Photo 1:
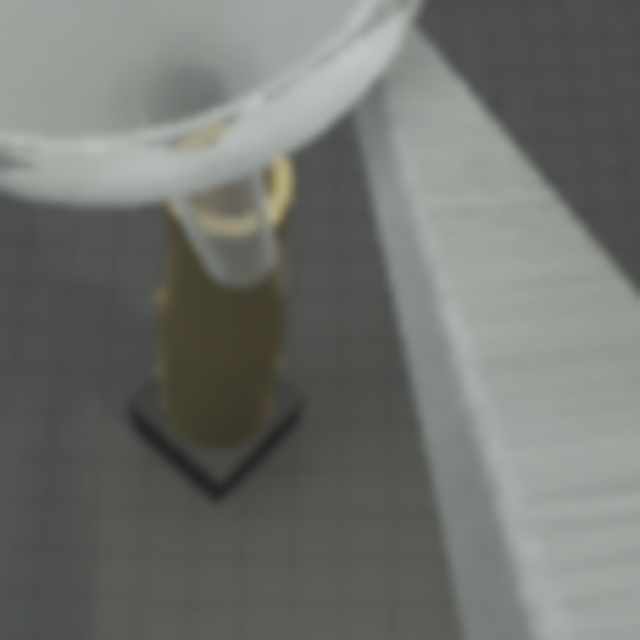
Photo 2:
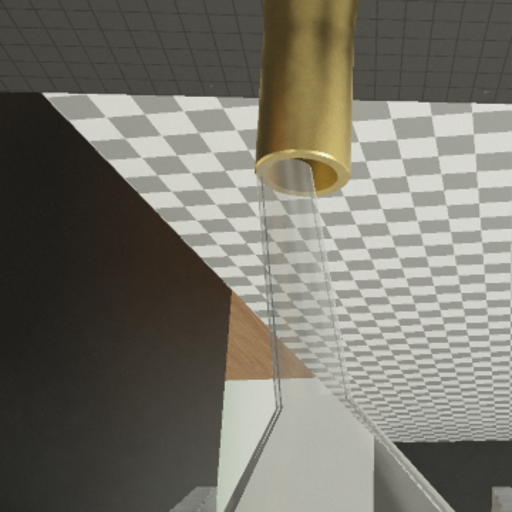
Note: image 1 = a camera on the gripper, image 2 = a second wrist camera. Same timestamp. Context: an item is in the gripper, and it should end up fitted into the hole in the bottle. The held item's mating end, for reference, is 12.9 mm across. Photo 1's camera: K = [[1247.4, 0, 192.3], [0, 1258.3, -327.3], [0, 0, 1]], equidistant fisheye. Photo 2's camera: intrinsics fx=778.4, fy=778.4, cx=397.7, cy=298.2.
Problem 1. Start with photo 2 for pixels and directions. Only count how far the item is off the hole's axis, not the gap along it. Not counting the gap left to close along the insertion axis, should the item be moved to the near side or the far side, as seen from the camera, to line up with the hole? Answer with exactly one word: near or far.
far

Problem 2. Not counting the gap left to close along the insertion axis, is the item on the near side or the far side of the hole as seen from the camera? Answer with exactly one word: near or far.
near

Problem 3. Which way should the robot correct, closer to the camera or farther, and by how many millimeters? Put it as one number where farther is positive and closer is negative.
+16 mm

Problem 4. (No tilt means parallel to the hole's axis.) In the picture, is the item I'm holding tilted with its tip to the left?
Yes

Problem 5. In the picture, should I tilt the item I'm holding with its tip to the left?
No

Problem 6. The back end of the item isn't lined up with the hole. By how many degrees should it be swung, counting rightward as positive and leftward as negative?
-9°

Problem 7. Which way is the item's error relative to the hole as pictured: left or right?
Left

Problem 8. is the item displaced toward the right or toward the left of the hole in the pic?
toward the left
